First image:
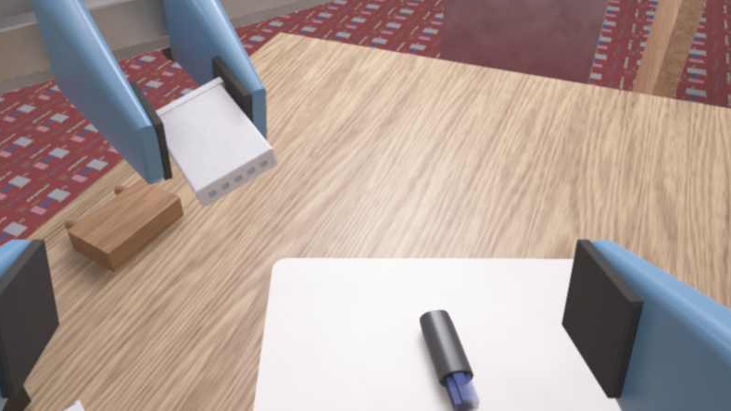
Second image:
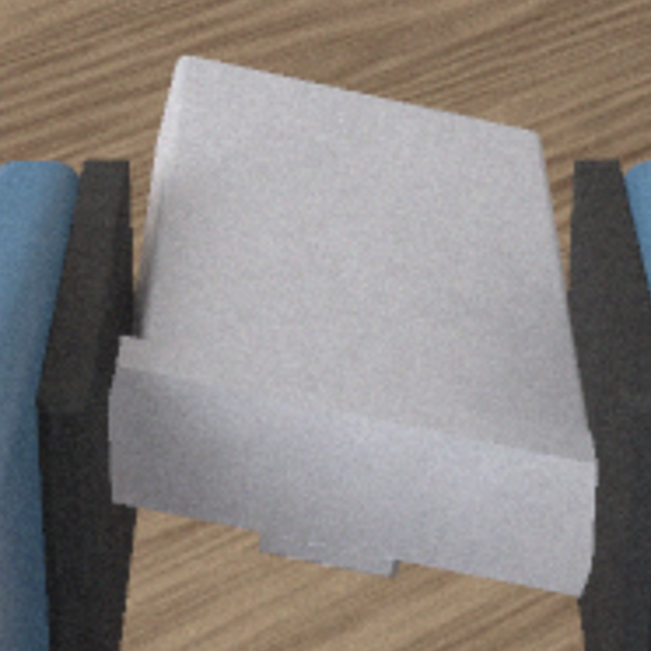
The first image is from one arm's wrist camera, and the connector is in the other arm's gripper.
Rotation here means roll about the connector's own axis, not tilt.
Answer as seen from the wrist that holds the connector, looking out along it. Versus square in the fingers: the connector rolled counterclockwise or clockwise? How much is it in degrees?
clockwise, 14°

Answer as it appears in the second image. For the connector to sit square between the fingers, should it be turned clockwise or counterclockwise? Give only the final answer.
counterclockwise
